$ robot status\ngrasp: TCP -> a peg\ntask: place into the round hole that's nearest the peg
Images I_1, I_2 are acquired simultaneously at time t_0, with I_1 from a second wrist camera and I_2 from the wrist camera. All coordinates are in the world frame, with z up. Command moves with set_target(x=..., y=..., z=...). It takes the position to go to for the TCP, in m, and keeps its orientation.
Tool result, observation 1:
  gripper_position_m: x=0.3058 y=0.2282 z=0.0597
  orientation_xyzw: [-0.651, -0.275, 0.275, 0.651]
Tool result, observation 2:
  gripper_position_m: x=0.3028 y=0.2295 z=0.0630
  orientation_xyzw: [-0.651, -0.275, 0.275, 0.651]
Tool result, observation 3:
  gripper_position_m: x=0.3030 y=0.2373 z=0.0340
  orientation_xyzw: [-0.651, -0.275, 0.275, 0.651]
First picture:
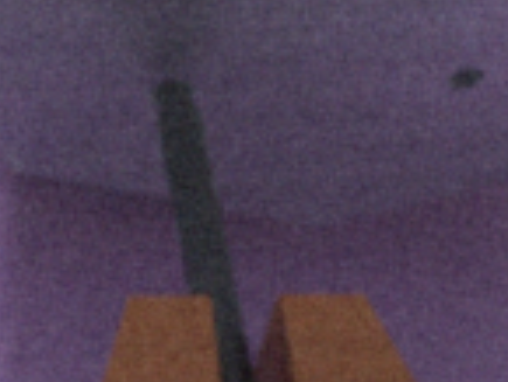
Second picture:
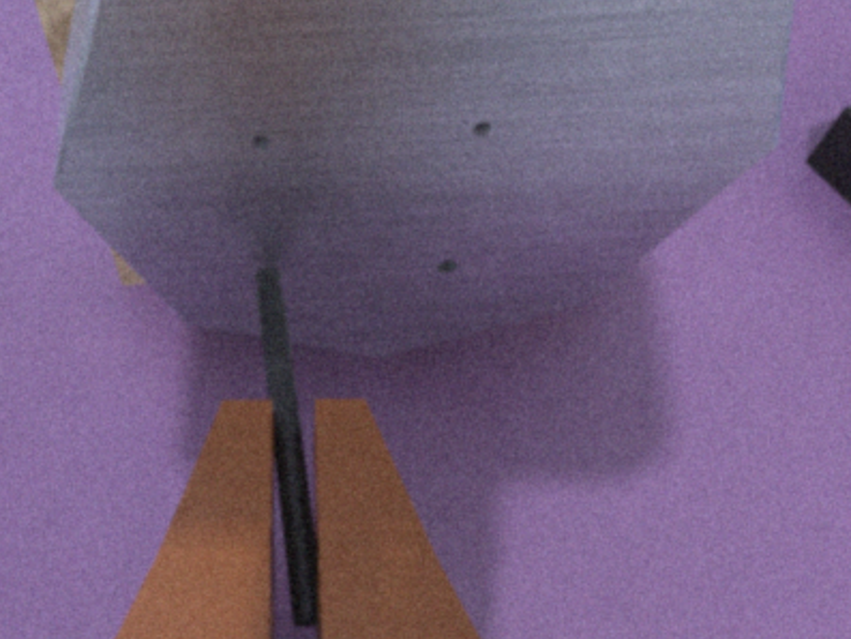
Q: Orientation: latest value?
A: [-0.651, -0.275, 0.275, 0.651]
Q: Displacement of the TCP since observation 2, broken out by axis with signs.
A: x=0.0002 y=0.0078 z=-0.0290
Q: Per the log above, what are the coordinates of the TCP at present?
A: x=0.3030 y=0.2373 z=0.0340
